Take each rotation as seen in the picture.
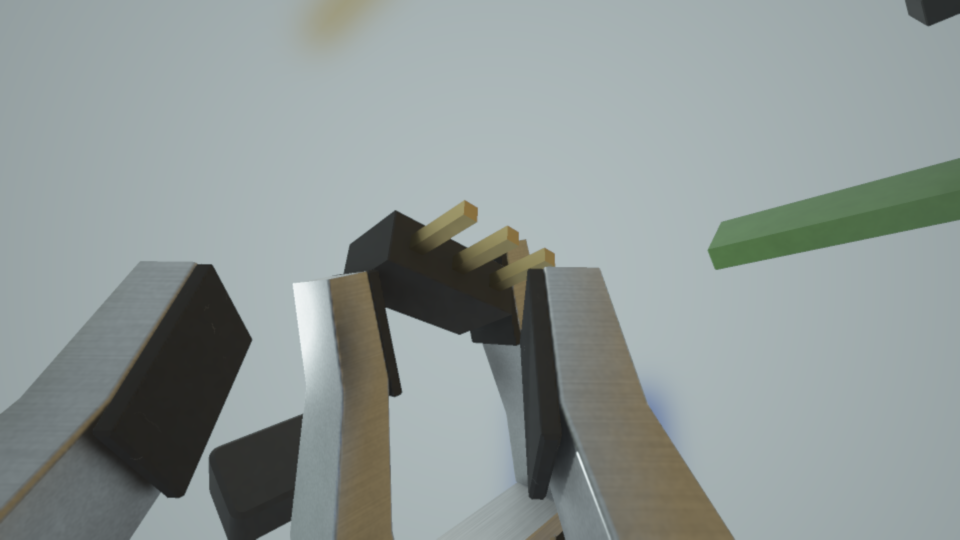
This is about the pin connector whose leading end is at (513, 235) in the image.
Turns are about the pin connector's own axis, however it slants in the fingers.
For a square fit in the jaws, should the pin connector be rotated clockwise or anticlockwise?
anticlockwise
